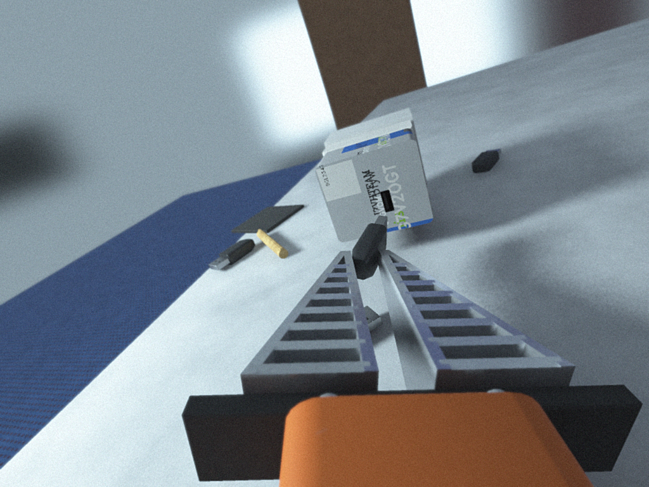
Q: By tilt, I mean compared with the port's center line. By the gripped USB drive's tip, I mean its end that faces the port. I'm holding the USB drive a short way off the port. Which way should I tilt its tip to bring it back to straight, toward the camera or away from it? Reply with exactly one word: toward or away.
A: away
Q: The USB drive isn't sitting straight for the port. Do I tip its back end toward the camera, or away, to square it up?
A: Toward
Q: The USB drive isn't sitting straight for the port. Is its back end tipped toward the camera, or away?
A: Away
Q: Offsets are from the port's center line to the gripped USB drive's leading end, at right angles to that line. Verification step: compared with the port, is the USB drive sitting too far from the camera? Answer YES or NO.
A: YES
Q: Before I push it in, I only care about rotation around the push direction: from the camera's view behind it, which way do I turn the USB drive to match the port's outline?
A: Counterclockwise
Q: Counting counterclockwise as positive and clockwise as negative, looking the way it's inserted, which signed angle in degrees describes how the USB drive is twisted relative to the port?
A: -17°
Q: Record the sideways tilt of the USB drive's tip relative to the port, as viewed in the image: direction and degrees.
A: Right, 14°
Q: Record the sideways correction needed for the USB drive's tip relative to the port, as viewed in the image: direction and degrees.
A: Left, 14°
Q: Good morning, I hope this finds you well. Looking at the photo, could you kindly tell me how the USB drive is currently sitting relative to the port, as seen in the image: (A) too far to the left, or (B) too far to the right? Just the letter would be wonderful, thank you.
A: A
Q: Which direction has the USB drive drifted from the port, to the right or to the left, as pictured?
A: It has drifted to the left.
